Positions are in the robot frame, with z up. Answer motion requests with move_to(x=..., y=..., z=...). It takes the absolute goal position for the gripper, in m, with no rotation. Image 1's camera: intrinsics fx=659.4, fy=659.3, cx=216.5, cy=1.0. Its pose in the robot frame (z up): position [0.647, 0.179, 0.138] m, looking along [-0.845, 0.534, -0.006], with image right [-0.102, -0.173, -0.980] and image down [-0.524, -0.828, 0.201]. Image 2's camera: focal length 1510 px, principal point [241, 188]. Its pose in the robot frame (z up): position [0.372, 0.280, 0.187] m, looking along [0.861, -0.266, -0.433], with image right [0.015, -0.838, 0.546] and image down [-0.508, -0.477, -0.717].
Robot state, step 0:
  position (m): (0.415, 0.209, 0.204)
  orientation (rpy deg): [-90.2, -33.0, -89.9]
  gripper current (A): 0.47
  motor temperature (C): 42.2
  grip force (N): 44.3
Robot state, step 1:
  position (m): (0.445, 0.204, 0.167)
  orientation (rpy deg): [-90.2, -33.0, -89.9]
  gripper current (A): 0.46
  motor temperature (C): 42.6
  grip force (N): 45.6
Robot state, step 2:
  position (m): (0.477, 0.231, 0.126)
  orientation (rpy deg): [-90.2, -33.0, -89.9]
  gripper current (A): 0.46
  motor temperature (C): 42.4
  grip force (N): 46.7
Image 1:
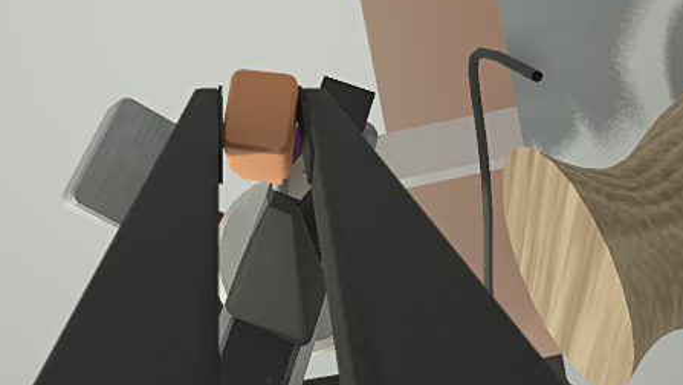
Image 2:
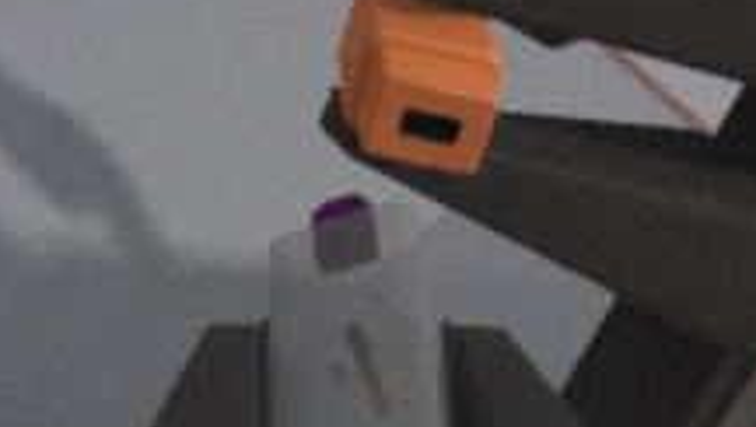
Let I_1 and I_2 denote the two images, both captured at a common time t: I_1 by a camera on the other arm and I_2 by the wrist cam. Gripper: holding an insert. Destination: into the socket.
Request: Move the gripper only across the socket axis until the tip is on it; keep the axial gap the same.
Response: move_to(x=0.477, y=0.225, z=0.134)
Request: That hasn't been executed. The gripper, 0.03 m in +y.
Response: move_to(x=0.477, y=0.261, z=0.126)
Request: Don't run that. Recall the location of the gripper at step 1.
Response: (0.445, 0.204, 0.167)
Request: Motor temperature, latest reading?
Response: 42.4 C
